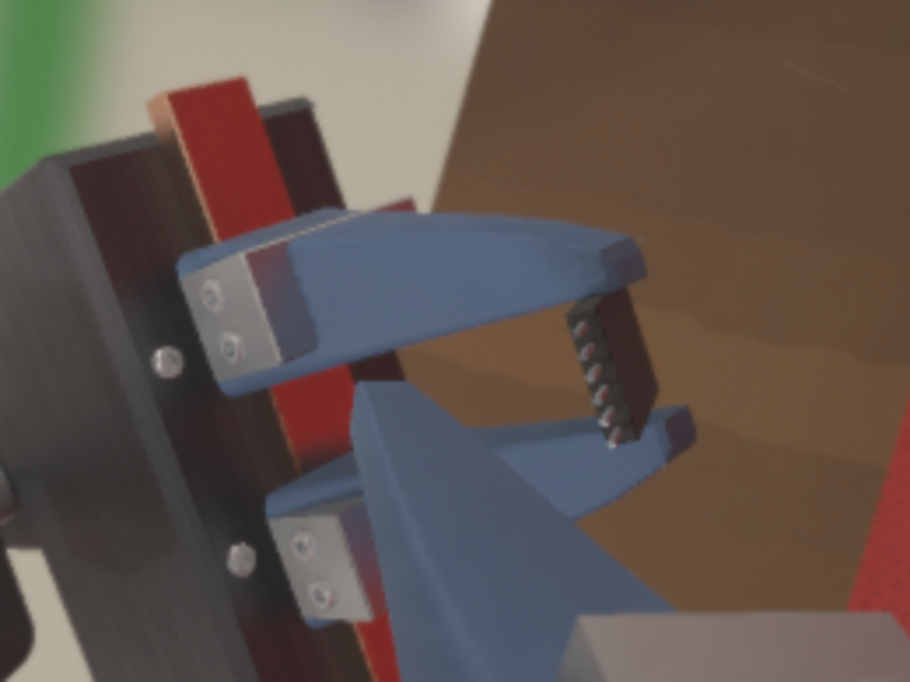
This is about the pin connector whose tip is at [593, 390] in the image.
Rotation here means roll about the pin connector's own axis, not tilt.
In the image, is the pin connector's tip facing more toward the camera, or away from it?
toward
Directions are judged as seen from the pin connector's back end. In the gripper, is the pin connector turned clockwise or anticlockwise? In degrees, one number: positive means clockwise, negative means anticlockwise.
0.0
